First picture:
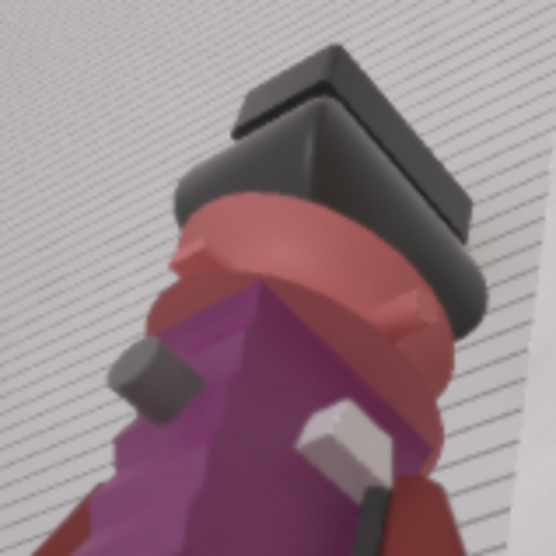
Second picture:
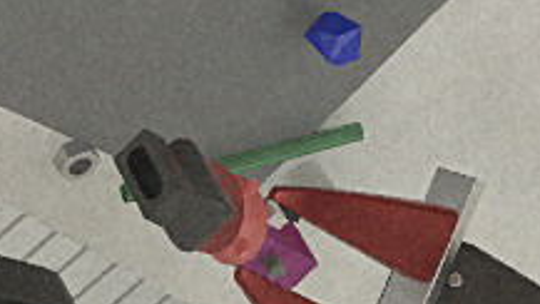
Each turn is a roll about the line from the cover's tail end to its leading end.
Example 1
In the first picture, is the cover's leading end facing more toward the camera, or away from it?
away
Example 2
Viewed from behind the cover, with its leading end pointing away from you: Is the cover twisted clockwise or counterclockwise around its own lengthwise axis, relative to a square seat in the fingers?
counterclockwise
